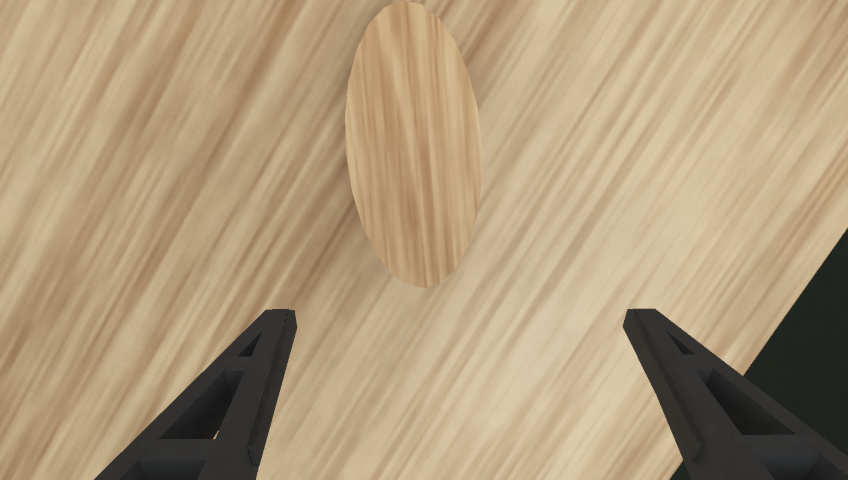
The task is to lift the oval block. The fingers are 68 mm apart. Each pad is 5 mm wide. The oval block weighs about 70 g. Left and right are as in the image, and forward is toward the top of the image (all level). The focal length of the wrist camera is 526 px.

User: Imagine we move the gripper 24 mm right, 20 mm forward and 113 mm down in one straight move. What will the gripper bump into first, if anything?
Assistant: The oval block
